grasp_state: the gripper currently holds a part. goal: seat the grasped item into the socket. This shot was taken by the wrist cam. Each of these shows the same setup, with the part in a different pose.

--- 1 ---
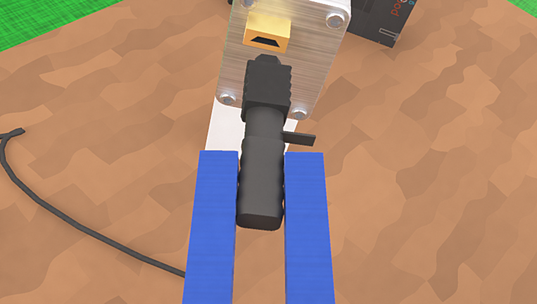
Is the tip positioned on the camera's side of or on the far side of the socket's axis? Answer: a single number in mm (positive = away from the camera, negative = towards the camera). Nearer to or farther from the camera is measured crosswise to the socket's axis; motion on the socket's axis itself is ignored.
-3
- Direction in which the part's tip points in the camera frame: [0.04, -0.78, 0.62]

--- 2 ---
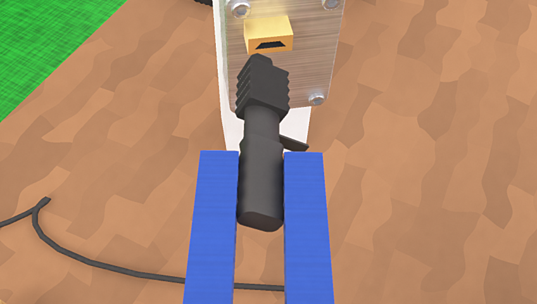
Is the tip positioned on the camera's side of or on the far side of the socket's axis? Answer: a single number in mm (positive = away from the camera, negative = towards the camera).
-1
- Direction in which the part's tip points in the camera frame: [0.01, -0.78, 0.63]

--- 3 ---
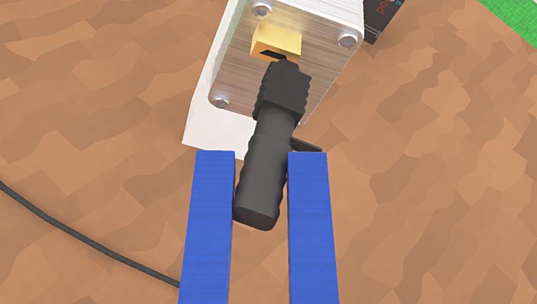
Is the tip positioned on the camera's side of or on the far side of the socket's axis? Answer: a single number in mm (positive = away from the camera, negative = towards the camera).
1
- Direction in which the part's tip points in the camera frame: [0.18, -0.74, 0.65]

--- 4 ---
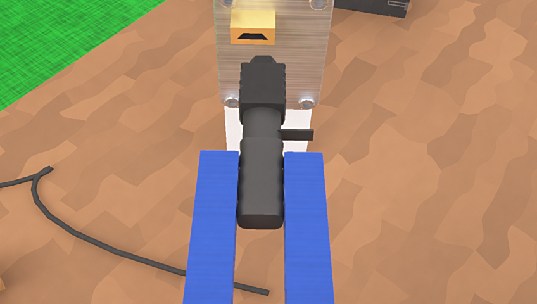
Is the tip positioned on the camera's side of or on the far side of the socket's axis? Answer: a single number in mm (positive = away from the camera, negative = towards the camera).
0
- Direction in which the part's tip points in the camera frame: [0.01, -0.78, 0.63]

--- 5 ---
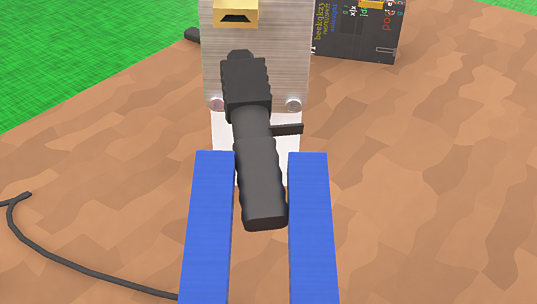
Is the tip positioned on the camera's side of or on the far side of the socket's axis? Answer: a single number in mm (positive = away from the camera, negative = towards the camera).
4
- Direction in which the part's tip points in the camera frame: [-0.14, -0.81, 0.57]

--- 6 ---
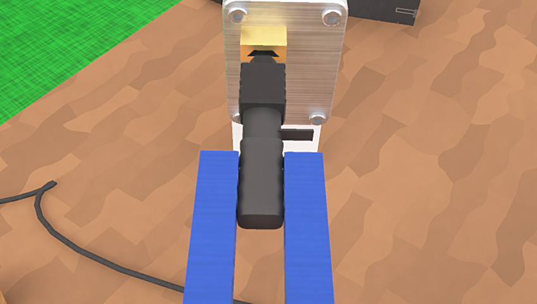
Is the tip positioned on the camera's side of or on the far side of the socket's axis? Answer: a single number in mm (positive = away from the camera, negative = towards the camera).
0
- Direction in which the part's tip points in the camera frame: [0.01, -0.78, 0.63]

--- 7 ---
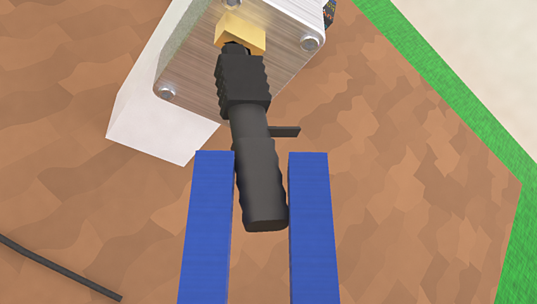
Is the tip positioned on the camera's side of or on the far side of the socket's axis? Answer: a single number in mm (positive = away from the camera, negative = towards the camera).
-2
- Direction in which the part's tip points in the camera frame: [-0.17, -0.84, 0.51]
